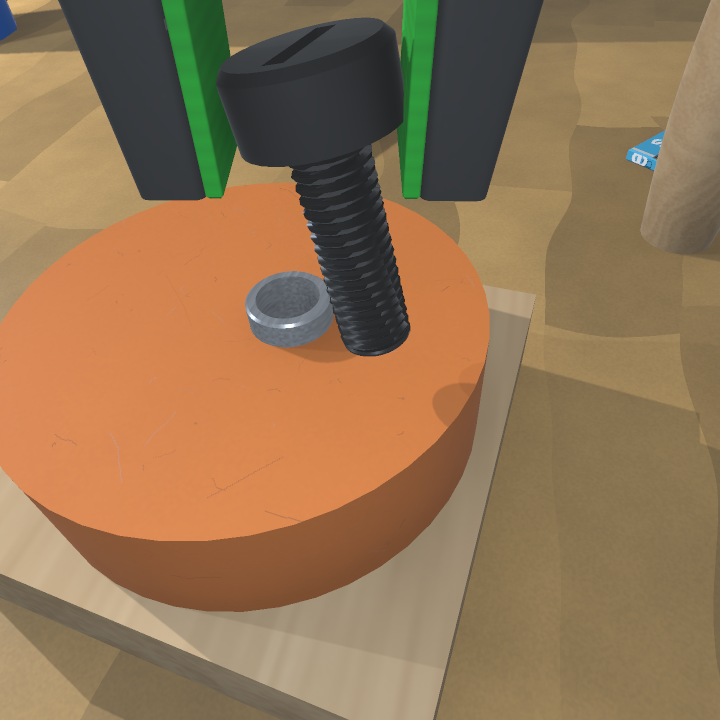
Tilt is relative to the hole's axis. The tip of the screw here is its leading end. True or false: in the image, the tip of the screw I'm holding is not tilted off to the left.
True

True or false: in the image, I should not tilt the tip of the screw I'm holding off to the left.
False

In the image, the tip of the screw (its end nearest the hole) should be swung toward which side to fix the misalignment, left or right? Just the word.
left

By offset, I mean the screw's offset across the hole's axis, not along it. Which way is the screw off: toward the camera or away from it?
Toward the camera, 15.2 mm.

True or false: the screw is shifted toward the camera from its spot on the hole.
True

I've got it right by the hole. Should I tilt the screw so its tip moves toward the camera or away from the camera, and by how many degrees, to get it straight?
Tip away from the camera, 8°

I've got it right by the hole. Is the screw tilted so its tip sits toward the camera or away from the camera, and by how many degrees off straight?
Tip toward the camera, 8°

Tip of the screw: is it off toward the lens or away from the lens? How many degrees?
Toward the lens, 8°

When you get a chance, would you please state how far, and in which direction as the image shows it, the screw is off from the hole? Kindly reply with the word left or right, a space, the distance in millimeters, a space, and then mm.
right 12.7 mm

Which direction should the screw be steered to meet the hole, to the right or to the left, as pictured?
It should be steered to the left.
